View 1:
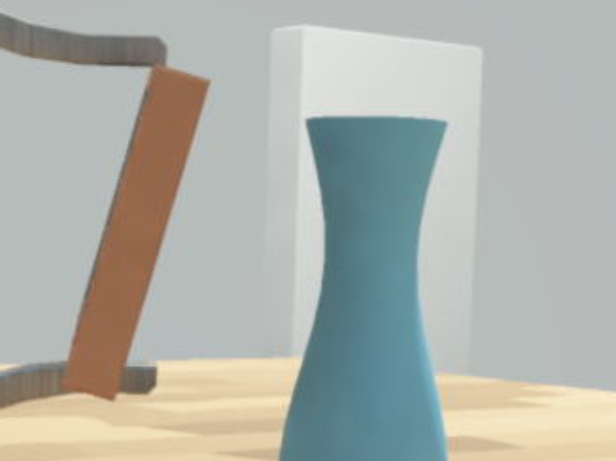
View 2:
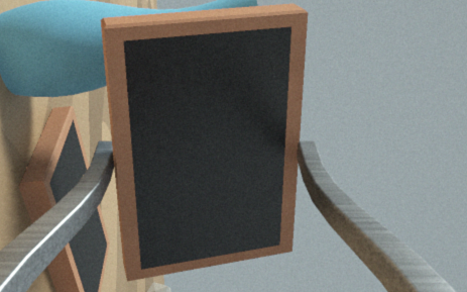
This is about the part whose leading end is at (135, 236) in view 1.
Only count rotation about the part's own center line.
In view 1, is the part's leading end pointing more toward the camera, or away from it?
Toward
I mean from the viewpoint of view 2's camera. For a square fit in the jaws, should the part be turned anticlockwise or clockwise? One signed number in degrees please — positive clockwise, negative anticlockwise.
+15
